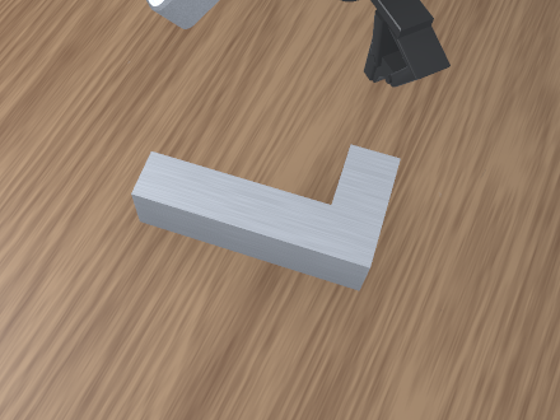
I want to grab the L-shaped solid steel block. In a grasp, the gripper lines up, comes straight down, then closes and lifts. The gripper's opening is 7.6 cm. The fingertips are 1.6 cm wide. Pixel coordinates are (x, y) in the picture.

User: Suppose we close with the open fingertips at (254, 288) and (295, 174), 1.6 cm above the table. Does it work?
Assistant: Yes
